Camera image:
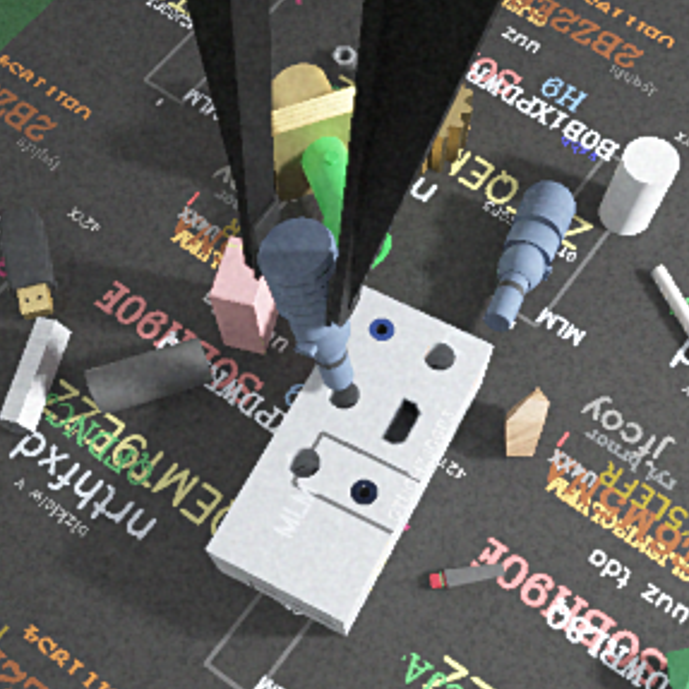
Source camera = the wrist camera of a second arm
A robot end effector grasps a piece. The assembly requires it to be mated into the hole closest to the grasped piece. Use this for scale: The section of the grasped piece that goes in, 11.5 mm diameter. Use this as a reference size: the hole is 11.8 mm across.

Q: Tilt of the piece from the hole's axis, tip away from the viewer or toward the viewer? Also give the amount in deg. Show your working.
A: Tip at [338, 377]
50 mm back along its center line: [305, 278]
If it were straight, that would be at [335, 290]
The difference has a component of 14.3 px away from the viewer
At about 2.96 px/mm, that's 14.3 / 2.96 = 4.8 mm
Its tail end leans asin(4.8 / 50) = 6° that way, so its tip points toward the viewer
=> 6° toward
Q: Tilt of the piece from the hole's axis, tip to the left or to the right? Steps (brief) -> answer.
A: Tip at [338, 377]
50 mm back along its center line: [305, 278]
If it were straight, that would be at [335, 290]
The difference has a component of 29.7 px to the left
At about 3.38 px/mm, that's 29.7 / 3.38 = 8.8 mm
Its tail end leans asin(8.8 / 50) = 10° that way, so its tip points to the right
=> right
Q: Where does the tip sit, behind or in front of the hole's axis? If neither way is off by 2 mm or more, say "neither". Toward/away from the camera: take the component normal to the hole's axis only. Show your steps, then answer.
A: Tip at [338, 377], hole at [344, 394]
Gap along the axis ≈ 3.7 mm
Pushed straight in, it lands at [338, 382]
Its miss has a component of 12.1 px away from the viewer
Scale that way ≈ 2.48 px/mm
Offset = 12.1 / 2.48 = 4.9 mm
=> behind
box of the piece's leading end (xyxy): [323, 364, 353, 390]
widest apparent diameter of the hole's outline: 32 px
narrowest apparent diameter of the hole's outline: 29 px
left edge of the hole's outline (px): [327, 394]
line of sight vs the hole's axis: 28°
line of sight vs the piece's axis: 37°
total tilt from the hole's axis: 12°
